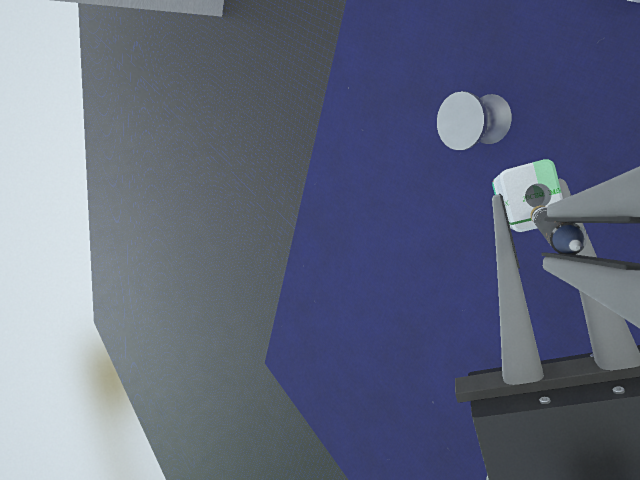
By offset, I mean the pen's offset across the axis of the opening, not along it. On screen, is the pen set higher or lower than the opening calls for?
lower
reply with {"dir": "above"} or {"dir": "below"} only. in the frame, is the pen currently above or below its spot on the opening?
{"dir": "below"}
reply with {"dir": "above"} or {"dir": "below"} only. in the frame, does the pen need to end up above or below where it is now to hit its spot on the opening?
{"dir": "above"}
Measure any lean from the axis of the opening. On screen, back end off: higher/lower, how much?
Lower, 2.5°
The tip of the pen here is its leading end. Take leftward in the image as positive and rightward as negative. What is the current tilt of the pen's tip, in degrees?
-4.1°
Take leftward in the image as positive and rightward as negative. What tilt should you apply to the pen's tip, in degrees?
4.1°
